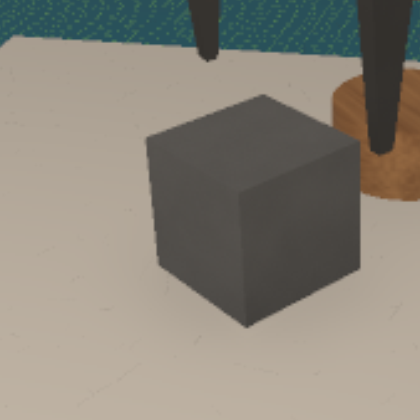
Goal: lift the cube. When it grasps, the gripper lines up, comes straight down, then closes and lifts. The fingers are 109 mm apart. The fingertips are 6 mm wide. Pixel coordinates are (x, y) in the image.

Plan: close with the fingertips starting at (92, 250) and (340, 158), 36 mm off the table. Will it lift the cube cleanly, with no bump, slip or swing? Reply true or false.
true
